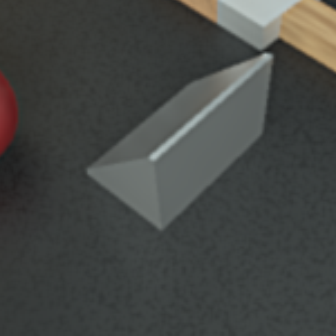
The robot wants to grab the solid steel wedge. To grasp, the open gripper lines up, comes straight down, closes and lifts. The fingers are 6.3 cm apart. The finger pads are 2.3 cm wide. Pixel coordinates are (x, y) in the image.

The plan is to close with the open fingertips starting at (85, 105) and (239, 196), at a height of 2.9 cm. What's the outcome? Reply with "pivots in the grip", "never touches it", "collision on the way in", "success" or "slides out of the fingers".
pivots in the grip
